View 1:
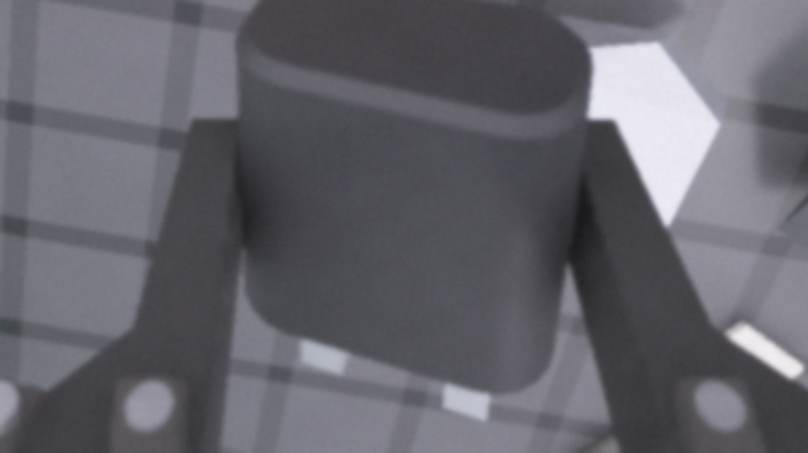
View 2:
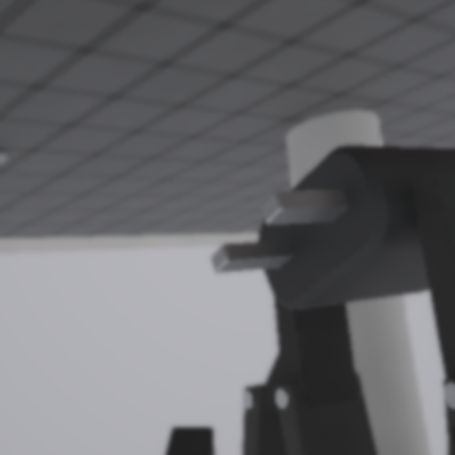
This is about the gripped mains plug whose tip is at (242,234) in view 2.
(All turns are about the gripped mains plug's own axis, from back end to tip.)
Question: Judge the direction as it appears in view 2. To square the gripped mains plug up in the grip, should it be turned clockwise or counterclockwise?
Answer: clockwise

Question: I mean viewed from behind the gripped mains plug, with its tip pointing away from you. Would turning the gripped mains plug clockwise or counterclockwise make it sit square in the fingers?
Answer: counterclockwise

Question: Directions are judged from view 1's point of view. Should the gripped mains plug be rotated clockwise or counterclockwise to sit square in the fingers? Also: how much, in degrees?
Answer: counterclockwise, 18 degrees

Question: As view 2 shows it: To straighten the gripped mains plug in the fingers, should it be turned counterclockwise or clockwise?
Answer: clockwise
